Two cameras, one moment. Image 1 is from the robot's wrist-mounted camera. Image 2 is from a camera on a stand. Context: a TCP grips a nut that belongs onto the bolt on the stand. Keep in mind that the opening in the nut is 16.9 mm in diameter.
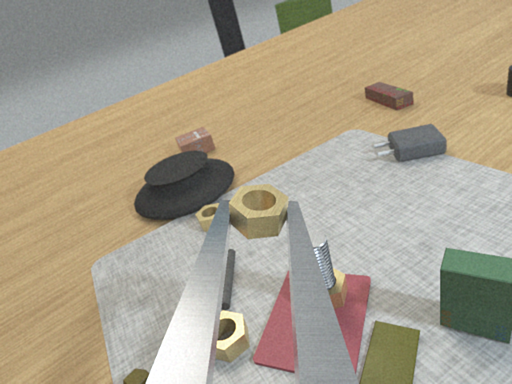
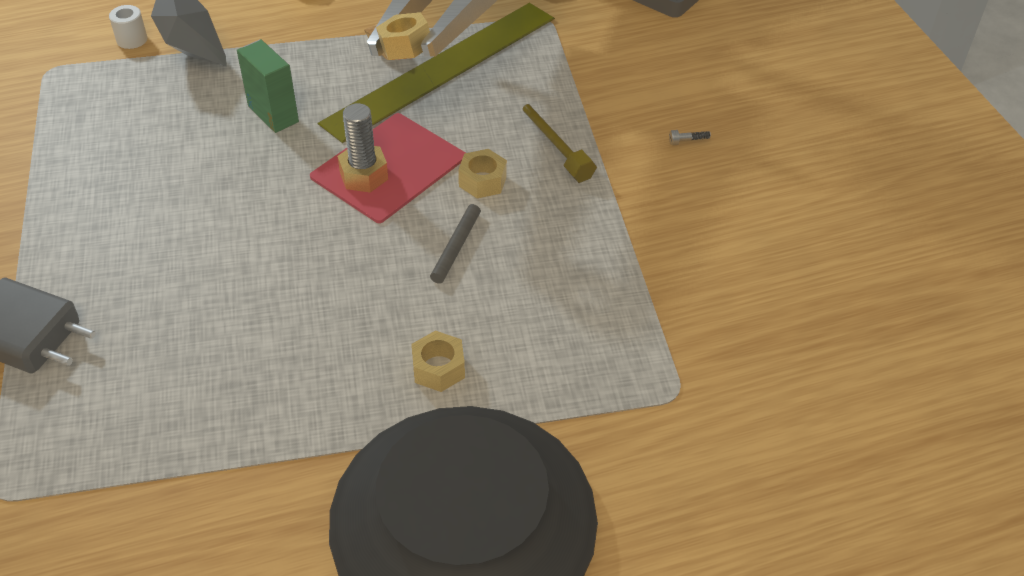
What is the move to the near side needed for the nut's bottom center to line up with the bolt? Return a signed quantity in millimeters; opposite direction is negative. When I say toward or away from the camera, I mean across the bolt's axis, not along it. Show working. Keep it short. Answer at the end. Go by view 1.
View 1: bottom at (258, 221), bolt at (313, 239)
View 2: bottom at (407, 47), bolt at (356, 111)
Let g be the gap along the axis, d the offset away from view 1's camera, and s the offset to the right in view 1
s ≈ -26.4 mm
In view 1 it looks 14.6 mm out along the axis: 0.77 g + 0.64 d + 0.05 s = 14.6
In view 2 it looks 31.7 mm out along the axis: 0.77 g - 0.59 d + 0.25 s = 31.7
Solving: g = 35.8 mm, d = -18.2 mm
Answer: -18.2

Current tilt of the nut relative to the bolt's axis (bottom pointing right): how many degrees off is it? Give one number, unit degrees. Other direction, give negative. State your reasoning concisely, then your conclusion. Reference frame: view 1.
Bottom at (258, 221)
10 mm back along its center line: (258, 205)
If it were straight, that would be at (253, 205)
The difference has a component of 4.9 px right
At about 2.02 px/mm, that's 4.9 / 2.02 = 2.4 mm
Its rear end leans asin(2.4 / 10) = 14° that way, so its bottom points left
Answer: -14

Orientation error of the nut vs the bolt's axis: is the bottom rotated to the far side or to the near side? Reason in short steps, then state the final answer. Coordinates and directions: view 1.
Bottom at (258, 221)
10 mm back along its center line: (258, 205)
If it were straight, that would be at (253, 205)
The difference has a component of 1.2 px to the near side
At about 1.09 px/mm, that's 1.2 / 1.09 = 1.1 mm
Its rear end leans asin(1.1 / 10) = 6° that way, so its bottom points to the far side
Answer: Far side
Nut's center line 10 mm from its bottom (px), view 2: (403, 30)
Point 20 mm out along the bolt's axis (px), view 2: (353, 83)
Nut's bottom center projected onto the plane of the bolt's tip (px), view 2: (411, 99)
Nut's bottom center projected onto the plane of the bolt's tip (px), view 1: (275, 271)

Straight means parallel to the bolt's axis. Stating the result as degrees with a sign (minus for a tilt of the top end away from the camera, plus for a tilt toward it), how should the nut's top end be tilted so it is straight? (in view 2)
+11°

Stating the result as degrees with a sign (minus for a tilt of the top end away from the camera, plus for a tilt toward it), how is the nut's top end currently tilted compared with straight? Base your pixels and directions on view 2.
-11°

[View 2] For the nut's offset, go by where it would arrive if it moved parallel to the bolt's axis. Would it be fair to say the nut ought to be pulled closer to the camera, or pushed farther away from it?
pulled

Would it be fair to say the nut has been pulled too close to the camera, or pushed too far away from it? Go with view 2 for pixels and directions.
pushed
